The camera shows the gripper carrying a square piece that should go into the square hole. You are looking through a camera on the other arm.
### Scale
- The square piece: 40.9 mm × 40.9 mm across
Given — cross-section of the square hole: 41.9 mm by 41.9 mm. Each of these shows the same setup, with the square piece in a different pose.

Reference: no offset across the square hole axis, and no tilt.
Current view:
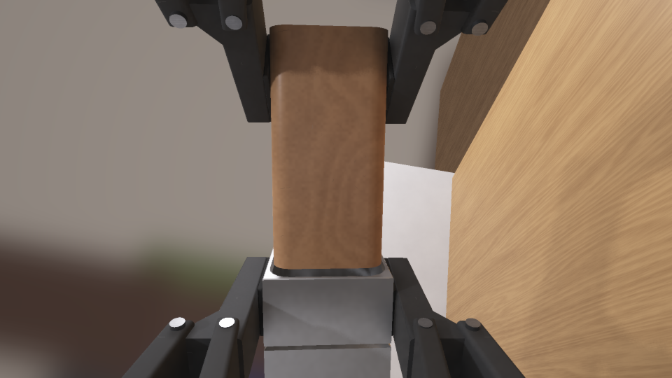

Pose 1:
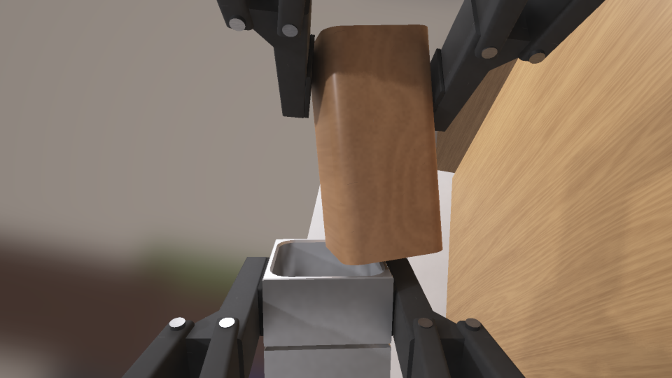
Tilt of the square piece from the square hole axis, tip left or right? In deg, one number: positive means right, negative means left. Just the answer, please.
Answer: 5.9

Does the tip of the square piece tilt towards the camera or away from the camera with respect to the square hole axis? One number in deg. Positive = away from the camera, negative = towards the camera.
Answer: -4.3

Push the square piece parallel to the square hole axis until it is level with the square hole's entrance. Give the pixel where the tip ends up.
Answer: [380, 254]
